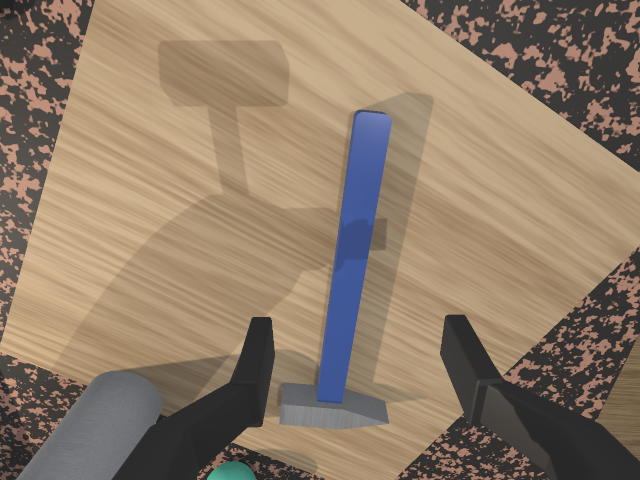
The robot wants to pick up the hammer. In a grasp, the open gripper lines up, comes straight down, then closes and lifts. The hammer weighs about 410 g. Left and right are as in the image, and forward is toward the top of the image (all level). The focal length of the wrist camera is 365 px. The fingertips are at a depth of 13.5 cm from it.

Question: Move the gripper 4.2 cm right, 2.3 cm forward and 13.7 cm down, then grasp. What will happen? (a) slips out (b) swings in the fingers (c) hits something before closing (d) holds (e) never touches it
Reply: c
